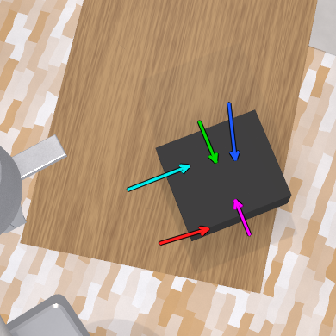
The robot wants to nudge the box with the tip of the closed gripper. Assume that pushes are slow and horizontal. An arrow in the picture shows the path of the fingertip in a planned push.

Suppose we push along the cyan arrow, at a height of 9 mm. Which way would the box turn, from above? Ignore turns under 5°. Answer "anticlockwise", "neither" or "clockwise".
clockwise

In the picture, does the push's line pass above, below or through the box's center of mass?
Above it

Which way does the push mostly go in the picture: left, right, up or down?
right

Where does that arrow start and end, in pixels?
From (128, 189) to (188, 166)
